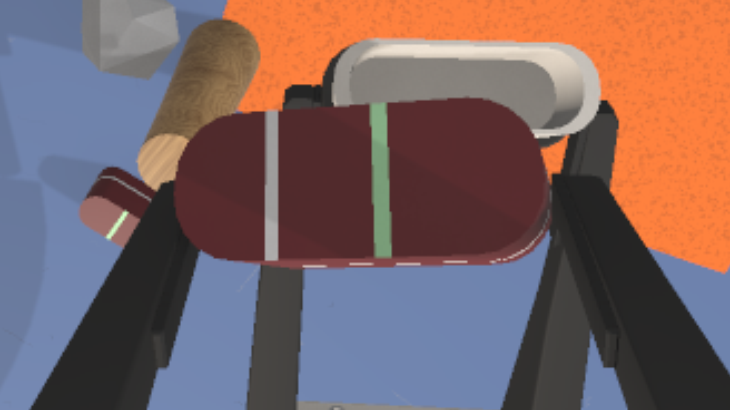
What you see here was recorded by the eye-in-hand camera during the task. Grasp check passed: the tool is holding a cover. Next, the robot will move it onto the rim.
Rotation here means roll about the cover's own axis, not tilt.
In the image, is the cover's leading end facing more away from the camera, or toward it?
Away
